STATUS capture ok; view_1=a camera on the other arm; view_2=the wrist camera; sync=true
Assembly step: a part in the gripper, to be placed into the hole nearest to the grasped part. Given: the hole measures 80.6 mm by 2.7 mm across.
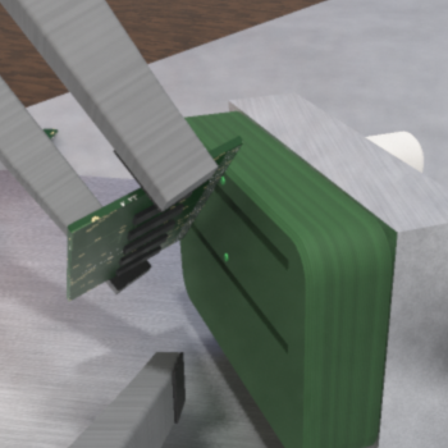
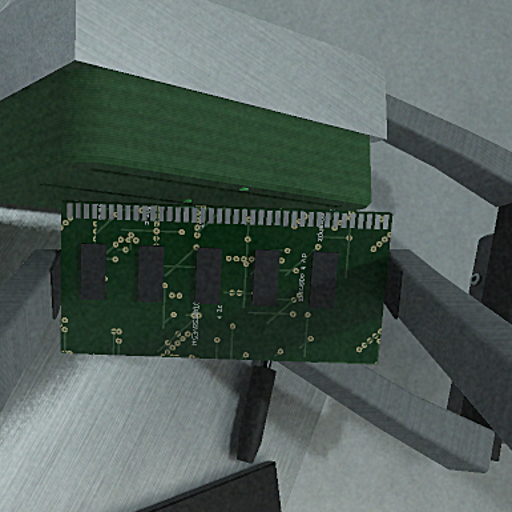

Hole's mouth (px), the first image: (224, 196)
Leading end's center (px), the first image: (206, 196)
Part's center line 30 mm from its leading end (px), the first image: (100, 254)
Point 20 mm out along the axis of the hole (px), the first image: (145, 209)
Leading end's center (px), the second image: (227, 206)
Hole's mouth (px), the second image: (231, 190)
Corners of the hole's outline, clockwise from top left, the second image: (89, 170), (96, 168), (341, 206), (333, 207)
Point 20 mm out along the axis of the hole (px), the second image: (232, 273)
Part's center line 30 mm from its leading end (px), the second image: (220, 325)
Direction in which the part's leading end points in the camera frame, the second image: [0.04, -0.98, -0.21]
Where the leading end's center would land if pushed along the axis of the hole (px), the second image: (226, 190)
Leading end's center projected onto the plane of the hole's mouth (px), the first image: (222, 194)
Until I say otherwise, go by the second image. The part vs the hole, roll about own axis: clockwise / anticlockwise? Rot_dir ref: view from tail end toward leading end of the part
Anticlockwise
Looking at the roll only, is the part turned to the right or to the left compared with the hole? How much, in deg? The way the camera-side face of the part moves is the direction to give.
Left, 38.2°
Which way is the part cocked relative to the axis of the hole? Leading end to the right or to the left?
Right
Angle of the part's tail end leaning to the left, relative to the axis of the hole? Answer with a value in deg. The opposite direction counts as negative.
+3.5
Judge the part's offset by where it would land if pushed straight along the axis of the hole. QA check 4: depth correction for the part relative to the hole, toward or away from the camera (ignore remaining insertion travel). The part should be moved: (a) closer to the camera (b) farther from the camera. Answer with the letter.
b
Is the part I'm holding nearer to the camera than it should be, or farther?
It's nearer than it should be.
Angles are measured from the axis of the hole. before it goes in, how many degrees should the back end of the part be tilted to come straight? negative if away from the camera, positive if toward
+18.1°
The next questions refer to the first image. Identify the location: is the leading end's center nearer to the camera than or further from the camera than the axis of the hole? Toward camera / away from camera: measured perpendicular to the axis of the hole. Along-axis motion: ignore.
Further
